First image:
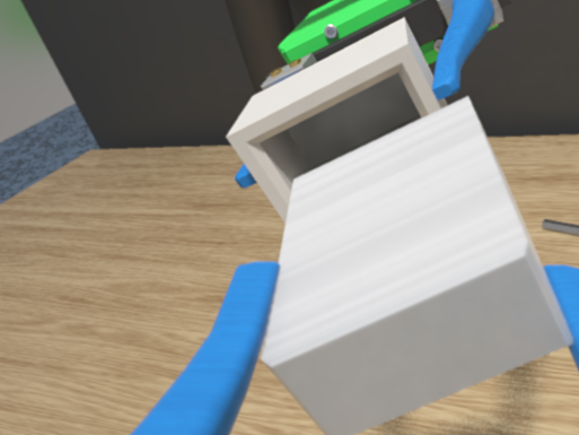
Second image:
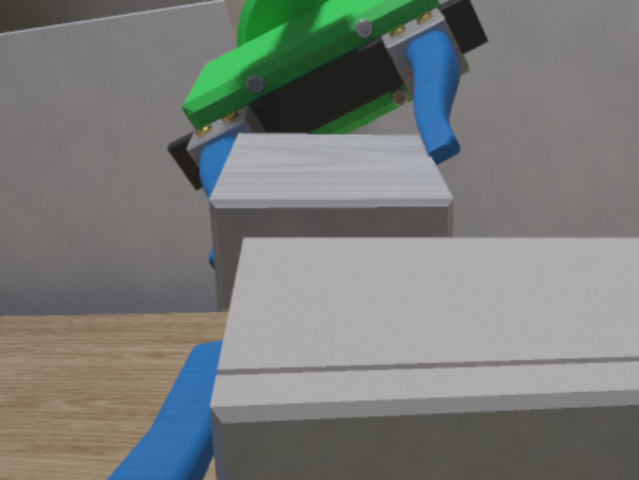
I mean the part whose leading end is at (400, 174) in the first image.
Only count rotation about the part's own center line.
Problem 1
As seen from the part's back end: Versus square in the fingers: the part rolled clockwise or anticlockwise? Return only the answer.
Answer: anticlockwise

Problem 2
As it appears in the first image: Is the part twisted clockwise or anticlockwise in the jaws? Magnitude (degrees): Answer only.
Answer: anticlockwise, 28°
